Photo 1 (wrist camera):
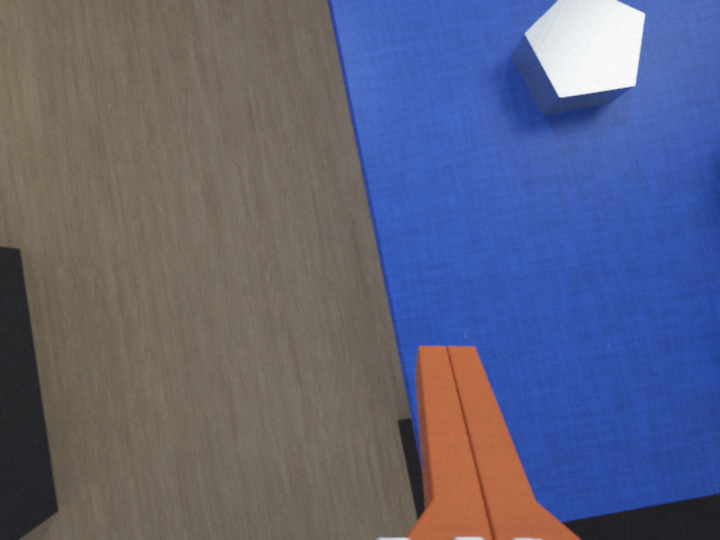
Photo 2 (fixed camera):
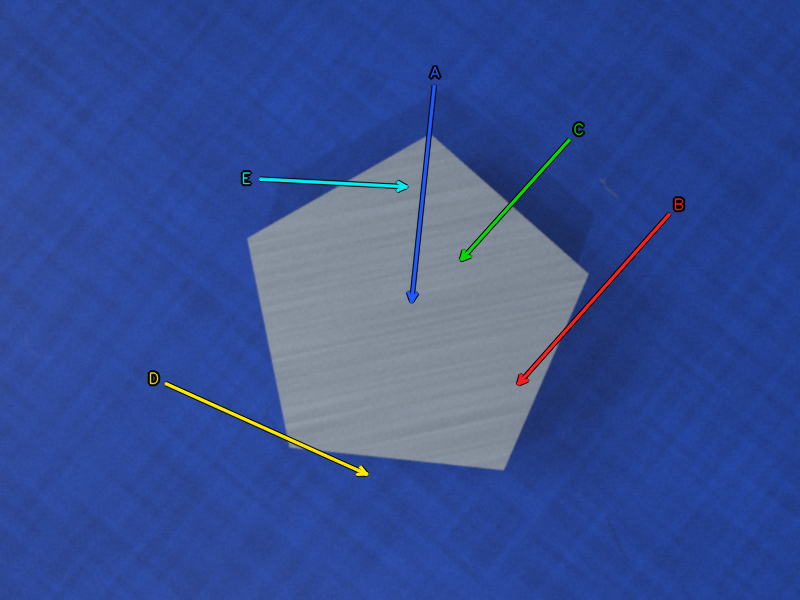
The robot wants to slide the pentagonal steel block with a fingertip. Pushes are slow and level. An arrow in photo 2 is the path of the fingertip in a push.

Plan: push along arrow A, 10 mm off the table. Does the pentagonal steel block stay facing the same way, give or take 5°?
Yes
